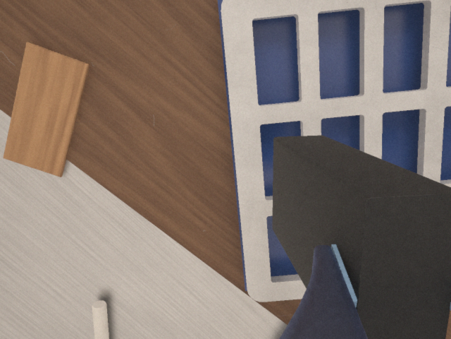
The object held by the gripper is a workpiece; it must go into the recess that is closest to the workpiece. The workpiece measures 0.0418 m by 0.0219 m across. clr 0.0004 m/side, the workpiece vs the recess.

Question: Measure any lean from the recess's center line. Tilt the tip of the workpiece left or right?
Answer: Right
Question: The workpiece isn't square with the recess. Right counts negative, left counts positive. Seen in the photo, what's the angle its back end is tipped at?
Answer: -6°
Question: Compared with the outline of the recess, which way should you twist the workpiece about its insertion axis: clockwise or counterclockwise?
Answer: Twist it counterclockwise.
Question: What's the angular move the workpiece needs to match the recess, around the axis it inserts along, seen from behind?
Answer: 5 degrees counterclockwise
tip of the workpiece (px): [297, 184]
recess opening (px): [283, 161]
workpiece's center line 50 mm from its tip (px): [348, 232]
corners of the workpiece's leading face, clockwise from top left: [273, 136], [324, 135], [319, 227], [272, 230]
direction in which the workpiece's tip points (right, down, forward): [-0.11, -0.24, 0.97]
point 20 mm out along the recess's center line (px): [289, 171]
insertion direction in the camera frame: [0.00, -0.26, 0.97]
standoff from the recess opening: 40.1 mm
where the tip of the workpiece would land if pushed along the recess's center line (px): [283, 161]
